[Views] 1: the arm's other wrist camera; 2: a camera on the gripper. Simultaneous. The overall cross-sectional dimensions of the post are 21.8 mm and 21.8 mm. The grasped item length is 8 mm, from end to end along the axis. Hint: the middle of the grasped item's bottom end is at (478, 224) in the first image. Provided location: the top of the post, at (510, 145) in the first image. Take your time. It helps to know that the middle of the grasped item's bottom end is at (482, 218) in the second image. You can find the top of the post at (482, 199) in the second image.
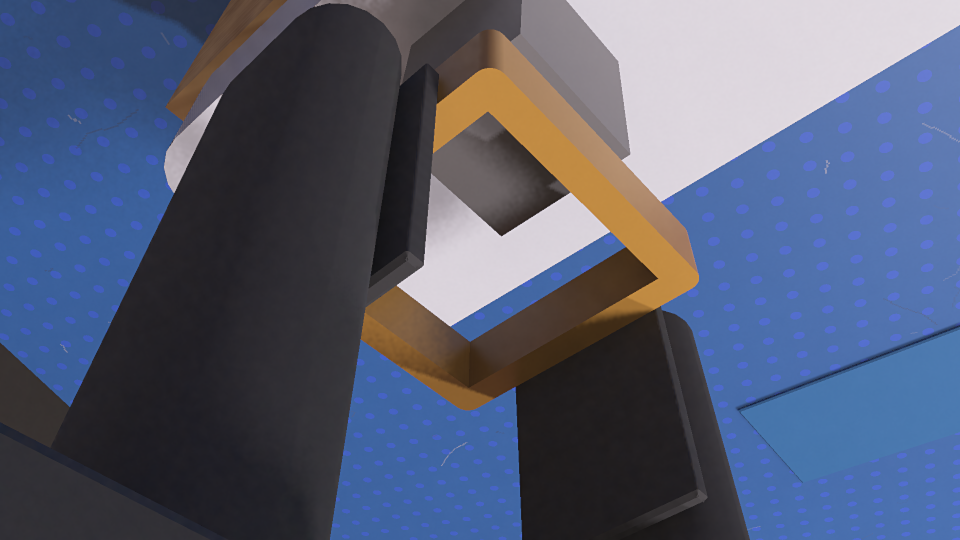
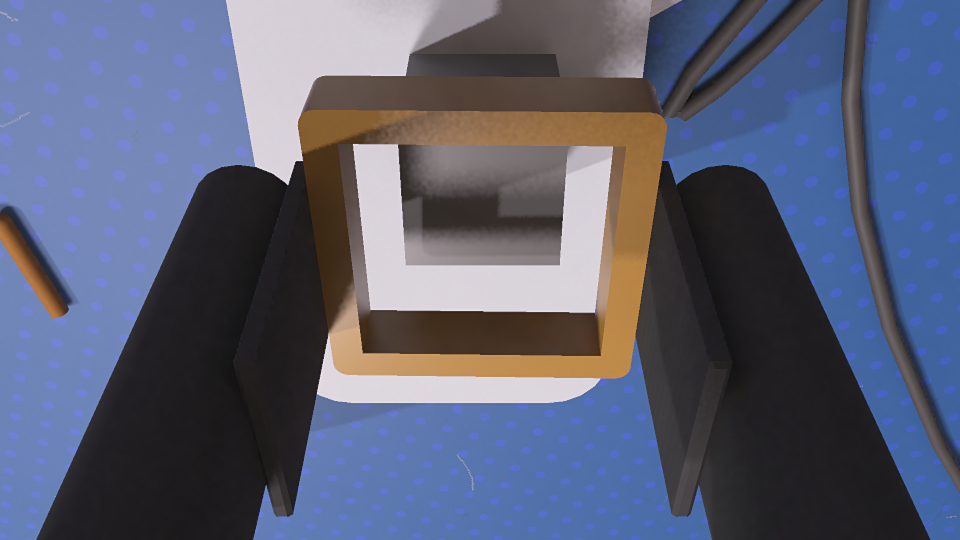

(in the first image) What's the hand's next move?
Tilt the grasped item's back end 2.4° to the left, pivoting on its leading end. Shift the grasped item 3 mm to the right and 3 mm nearer to the camera. Then guide it straight on.
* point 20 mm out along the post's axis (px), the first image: (504, 248)
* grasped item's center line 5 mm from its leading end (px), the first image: (477, 251)
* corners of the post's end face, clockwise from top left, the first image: (389, 135), (520, 33), (630, 154), (501, 236)
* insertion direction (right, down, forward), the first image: [0.06, -0.68, 0.73]
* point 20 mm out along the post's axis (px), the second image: (483, 289)
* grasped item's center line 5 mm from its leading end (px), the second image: (482, 243)
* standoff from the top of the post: 12 mm
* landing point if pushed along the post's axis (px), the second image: (482, 168)
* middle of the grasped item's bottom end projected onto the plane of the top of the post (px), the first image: (483, 164)
